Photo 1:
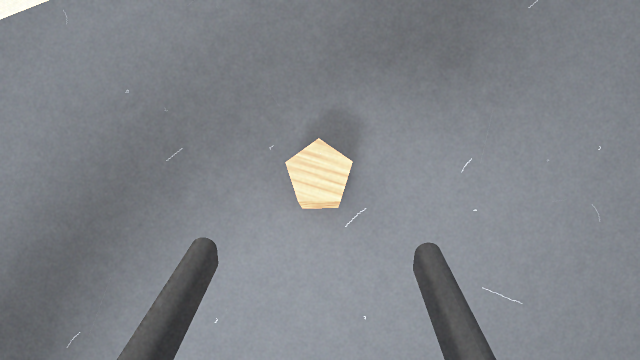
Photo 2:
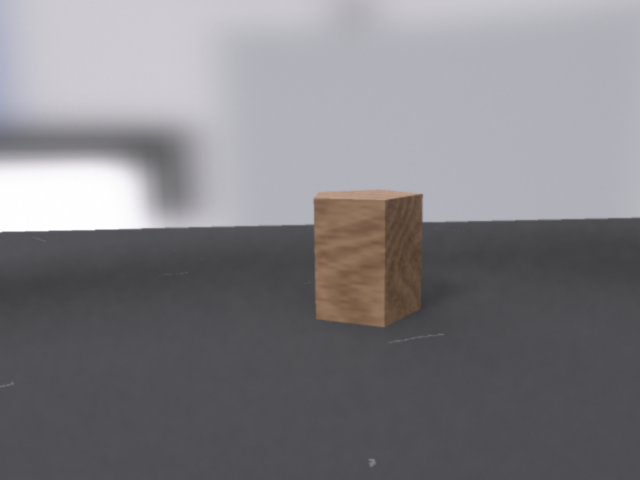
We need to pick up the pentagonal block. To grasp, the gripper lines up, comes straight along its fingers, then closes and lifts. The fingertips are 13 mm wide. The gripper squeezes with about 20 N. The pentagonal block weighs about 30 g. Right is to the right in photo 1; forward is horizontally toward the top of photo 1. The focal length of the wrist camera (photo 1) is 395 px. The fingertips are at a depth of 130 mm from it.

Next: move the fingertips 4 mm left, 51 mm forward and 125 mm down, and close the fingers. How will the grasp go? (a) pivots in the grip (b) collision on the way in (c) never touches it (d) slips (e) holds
e

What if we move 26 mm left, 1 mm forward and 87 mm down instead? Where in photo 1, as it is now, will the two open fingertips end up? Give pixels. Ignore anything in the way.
(213, 248) and (330, 250)

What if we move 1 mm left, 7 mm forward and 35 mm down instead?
(239, 236) and (392, 240)

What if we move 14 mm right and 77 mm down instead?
(285, 251) and (408, 254)

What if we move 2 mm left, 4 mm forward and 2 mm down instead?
(213, 243) and (404, 247)

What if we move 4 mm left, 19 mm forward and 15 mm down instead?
(220, 201) and (391, 205)

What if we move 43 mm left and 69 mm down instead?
(169, 251) and (296, 254)

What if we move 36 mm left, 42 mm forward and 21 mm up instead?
(86, 110) and (301, 114)
